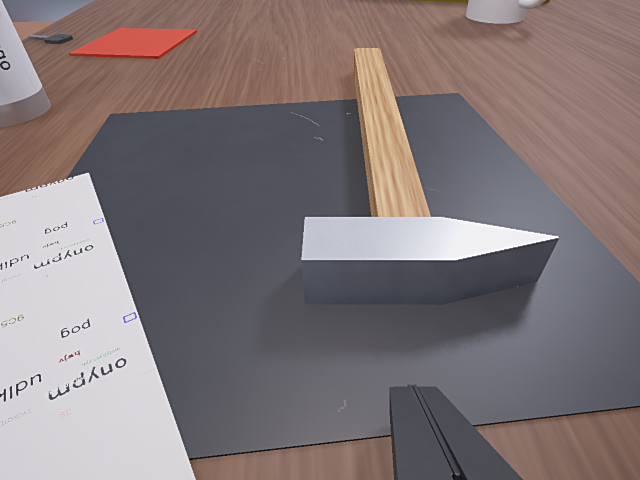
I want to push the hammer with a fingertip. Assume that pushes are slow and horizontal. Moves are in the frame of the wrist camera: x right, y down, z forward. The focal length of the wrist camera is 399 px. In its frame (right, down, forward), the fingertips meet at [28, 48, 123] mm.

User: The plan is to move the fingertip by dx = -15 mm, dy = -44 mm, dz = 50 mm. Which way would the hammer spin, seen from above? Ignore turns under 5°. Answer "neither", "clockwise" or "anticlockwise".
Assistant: clockwise

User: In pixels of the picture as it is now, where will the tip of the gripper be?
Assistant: [351, 250]

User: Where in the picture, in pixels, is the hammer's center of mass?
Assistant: [396, 229]

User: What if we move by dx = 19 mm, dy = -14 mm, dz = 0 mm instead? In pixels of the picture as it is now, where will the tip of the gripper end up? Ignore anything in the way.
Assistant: [472, 352]

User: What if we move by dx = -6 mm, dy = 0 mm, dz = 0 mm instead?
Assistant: [392, 397]
